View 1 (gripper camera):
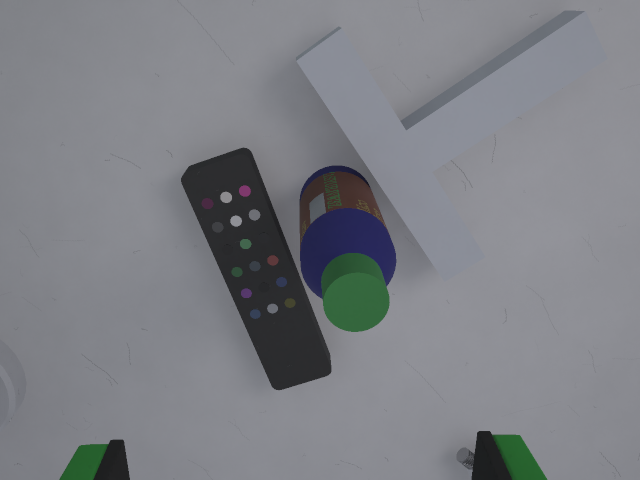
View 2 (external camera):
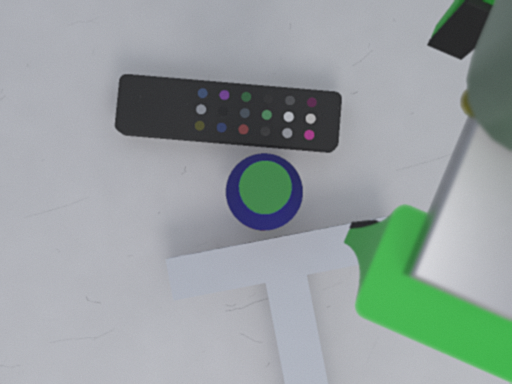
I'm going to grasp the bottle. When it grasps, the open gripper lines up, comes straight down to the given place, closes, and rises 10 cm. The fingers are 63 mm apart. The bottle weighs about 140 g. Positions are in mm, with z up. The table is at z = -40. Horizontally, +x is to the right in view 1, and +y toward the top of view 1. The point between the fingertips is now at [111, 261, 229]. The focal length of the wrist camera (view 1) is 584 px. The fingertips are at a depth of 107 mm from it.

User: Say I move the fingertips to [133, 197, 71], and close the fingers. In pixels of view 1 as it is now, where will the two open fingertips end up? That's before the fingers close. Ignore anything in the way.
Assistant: [281, 326] and [413, 324]

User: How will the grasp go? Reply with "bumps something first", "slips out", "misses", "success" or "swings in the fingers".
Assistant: misses

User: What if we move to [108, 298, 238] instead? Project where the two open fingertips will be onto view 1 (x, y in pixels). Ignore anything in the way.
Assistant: [60, 303] and [493, 296]

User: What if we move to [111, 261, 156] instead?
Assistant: [194, 285] and [405, 282]

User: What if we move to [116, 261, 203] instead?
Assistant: [185, 377] and [464, 371]

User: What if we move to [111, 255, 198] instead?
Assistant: [167, 383] and [433, 378]
